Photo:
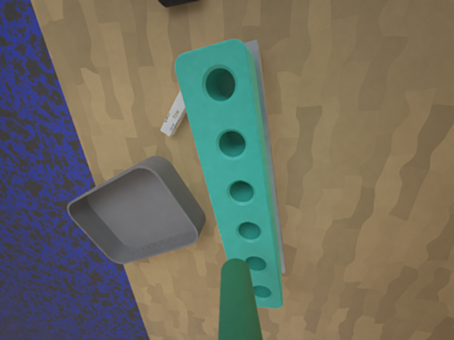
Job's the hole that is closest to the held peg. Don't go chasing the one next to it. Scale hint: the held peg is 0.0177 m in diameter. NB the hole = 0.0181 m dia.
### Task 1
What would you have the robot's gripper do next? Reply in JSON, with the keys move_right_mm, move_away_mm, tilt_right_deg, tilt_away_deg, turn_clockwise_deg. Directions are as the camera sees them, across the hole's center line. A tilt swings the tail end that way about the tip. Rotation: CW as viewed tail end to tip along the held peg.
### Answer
{"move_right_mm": 4.9, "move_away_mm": 3.9, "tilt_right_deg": -10, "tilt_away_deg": 19, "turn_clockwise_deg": 0}
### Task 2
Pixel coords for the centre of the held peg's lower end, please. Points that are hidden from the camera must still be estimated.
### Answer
(235, 270)
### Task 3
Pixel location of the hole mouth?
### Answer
(249, 232)
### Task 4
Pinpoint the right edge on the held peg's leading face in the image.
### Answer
(247, 272)
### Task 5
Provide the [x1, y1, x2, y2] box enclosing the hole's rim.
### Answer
[237, 223, 260, 241]
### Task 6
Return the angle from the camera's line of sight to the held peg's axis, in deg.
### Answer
35
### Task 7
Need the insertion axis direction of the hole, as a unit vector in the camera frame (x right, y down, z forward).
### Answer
[0.20, -0.42, 0.89]
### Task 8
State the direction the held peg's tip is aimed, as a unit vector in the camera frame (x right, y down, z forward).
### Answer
[0.00, -0.13, 0.99]
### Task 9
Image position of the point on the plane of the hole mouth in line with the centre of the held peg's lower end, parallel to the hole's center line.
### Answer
(243, 227)
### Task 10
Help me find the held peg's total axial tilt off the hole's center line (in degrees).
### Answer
21
